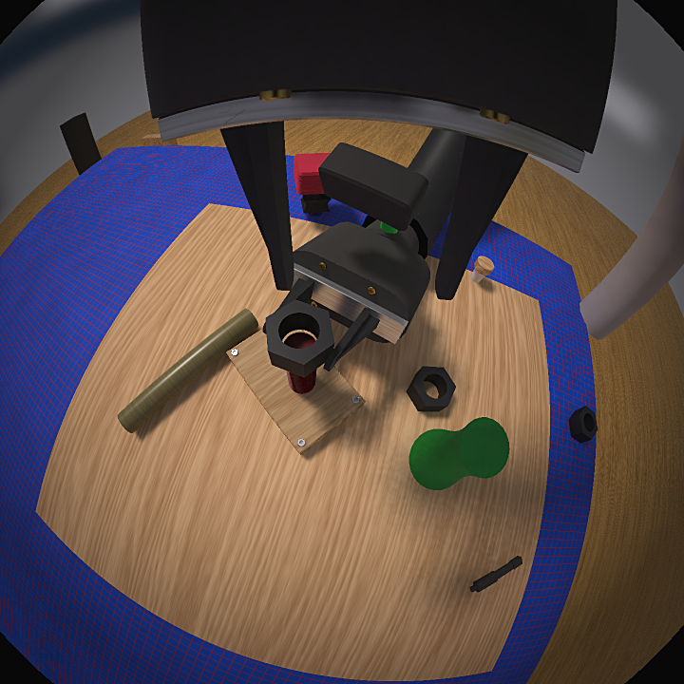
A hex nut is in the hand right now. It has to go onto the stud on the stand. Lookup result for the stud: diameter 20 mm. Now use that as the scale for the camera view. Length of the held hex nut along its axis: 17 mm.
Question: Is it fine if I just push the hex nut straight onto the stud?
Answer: Yes. It's lined up and straight, so guide it straight on.
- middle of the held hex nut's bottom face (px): [299, 345]
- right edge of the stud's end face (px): [316, 346]
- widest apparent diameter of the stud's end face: 33 px
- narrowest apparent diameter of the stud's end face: 29 px
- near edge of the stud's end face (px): [300, 362]
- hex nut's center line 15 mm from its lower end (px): [299, 332]
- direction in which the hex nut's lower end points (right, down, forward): [-0.10, 0.48, 0.87]
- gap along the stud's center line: 1 mm
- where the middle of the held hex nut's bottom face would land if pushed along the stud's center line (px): [300, 347]
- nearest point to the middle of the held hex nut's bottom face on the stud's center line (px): [300, 345]
